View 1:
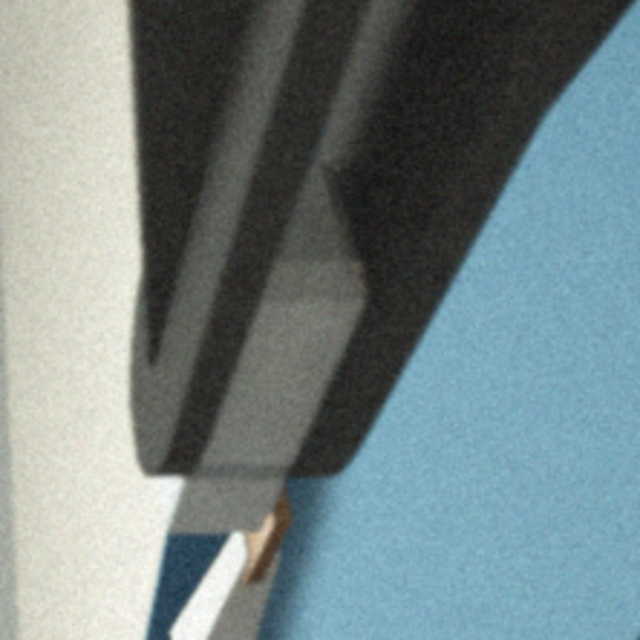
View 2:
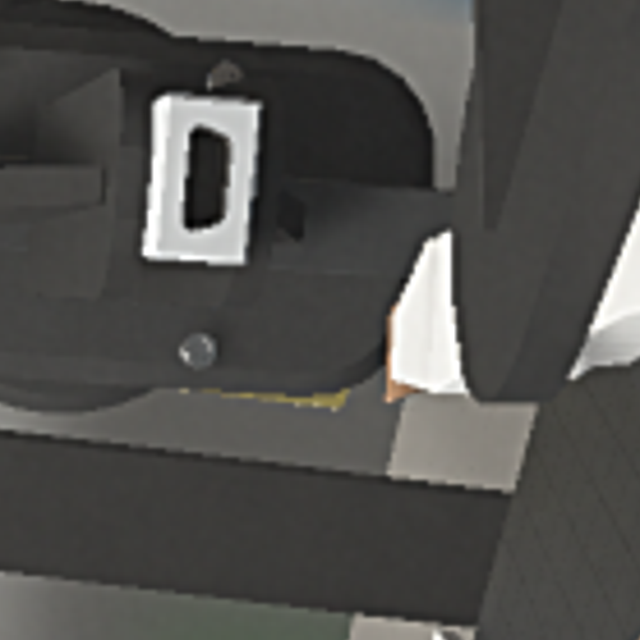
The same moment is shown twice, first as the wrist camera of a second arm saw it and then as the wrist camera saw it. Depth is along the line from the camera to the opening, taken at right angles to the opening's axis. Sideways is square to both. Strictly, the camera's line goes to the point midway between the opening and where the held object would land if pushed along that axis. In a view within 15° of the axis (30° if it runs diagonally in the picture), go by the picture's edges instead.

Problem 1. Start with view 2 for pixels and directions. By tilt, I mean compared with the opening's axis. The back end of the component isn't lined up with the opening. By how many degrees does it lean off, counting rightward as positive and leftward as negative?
-4°
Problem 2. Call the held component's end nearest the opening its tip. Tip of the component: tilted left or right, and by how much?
Right by 4°
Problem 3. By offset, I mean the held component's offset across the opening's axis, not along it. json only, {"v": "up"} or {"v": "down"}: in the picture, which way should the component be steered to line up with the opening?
{"v": "up"}
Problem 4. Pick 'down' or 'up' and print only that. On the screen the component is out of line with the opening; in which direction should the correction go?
up
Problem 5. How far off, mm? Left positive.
-11.8 mm
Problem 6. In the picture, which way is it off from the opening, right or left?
right
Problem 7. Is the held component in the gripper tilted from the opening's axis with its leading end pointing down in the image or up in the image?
down
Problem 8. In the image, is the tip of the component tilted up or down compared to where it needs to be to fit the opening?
down
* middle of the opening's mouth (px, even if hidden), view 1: (203, 476)
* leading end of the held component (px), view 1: (278, 499)
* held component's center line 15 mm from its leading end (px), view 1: (229, 607)
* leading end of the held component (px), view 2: (402, 354)
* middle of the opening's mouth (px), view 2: (207, 179)
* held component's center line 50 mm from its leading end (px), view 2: (617, 246)
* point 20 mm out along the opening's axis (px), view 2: (252, 170)
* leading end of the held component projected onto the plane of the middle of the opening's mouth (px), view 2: (350, 342)
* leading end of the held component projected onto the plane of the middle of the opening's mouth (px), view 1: (336, 371)
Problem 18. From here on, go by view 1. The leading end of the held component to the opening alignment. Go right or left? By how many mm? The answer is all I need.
left, 6.7 mm
